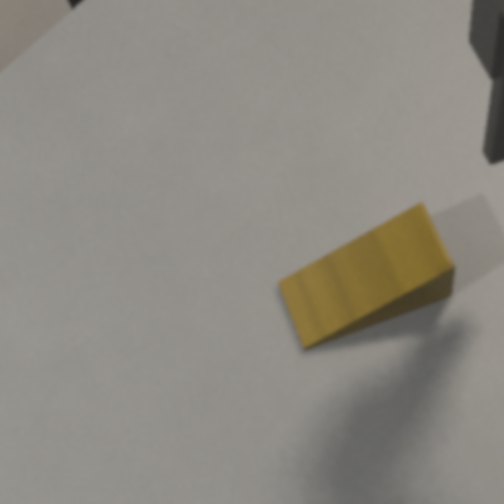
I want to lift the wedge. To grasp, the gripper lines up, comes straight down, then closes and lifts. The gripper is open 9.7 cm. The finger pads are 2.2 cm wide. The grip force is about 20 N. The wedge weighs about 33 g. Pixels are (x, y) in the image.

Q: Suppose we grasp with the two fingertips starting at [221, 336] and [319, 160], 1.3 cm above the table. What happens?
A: The fingers miss it, and close on air.
